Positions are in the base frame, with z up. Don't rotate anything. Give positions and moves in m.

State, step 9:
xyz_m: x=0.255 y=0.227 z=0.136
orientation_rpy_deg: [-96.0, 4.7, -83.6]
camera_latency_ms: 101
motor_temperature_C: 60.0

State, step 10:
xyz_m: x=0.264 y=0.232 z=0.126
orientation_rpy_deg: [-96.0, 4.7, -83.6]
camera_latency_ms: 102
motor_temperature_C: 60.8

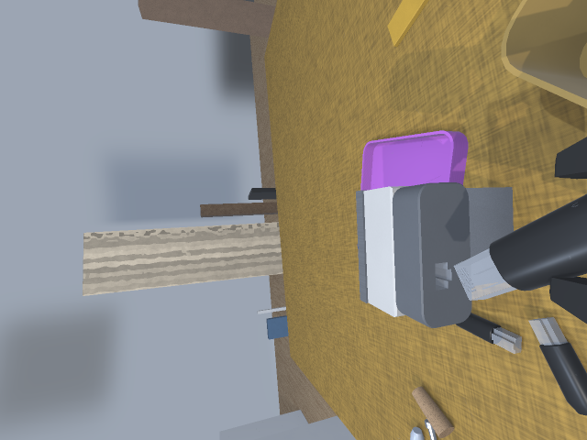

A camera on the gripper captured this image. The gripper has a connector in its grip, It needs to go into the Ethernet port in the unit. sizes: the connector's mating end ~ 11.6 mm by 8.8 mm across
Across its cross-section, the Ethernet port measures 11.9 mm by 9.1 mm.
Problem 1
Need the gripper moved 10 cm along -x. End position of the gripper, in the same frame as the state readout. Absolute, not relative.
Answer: x=0.164 y=0.232 z=0.126
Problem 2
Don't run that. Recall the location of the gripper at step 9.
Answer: x=0.255 y=0.227 z=0.136
